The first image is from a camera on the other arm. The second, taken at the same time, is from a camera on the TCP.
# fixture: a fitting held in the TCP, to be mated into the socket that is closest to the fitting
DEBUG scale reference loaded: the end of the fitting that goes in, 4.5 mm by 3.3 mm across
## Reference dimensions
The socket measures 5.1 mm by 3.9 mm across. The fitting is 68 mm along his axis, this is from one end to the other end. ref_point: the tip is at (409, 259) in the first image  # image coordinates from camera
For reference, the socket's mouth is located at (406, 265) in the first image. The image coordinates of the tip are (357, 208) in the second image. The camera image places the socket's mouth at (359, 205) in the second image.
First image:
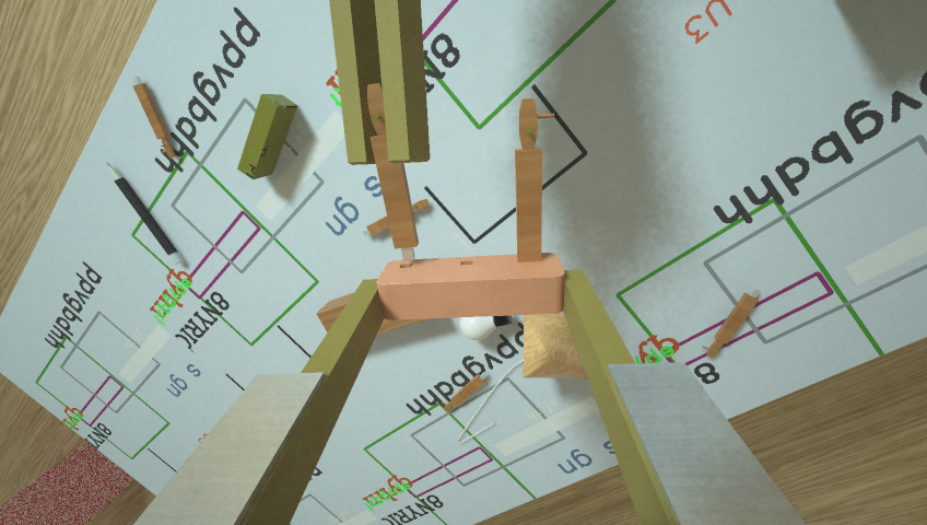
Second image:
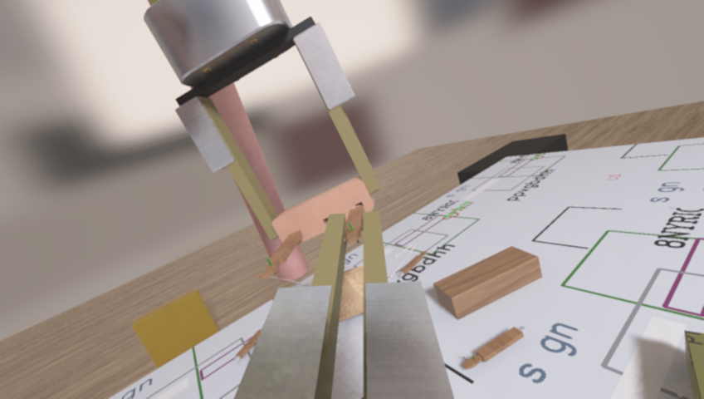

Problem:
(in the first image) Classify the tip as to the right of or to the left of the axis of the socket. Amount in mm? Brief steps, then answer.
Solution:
Tip at (409, 259), socket at (406, 265)
Gap along the axis ≈ 2.7 mm
Pushed straight in, it lands at (410, 264)
Its miss has a component of 4.3 px to the right
Scale that way ≈ 2.37 px/mm
Offset = 4.3 / 2.37 = 1.8 mm
Final answer: Right, 1.8 mm

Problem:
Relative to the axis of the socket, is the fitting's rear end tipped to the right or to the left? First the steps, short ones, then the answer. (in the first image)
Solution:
Tip at (409, 259)
50 mm back along its center line: (384, 136)
If it were straight, that would be at (391, 135)
The difference has a component of 7.4 px to the left
At about 2.73 px/mm, that's 7.4 / 2.73 = 2.7 mm
Its rear end leans asin(2.7 / 50) = 3° that way, so its tip points to the right
Final answer: Left
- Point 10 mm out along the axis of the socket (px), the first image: (402, 243)
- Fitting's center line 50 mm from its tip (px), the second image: (354, 229)
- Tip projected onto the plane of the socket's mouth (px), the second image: (357, 207)

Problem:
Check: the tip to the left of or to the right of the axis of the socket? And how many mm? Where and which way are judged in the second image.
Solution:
Left, 0.9 mm

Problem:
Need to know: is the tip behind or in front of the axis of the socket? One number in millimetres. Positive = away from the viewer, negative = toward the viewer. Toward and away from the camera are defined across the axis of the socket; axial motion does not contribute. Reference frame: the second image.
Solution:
1.6

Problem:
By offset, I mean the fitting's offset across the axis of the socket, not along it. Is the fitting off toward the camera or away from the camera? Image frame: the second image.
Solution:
away from the camera
